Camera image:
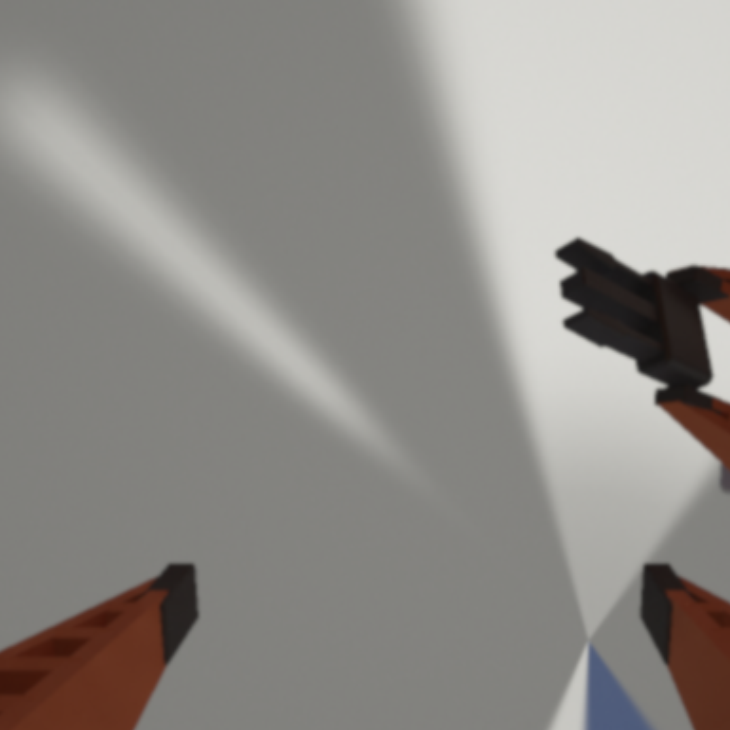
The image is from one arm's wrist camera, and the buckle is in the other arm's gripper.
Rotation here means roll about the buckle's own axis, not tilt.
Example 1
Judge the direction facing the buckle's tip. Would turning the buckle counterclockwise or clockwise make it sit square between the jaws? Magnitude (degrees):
clockwise, 16°

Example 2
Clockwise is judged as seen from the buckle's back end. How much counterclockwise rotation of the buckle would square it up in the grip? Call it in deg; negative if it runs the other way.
16

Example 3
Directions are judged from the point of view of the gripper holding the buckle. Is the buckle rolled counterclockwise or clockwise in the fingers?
clockwise

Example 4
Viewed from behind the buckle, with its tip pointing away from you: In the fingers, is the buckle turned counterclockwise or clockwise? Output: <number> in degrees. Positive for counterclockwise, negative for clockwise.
-16
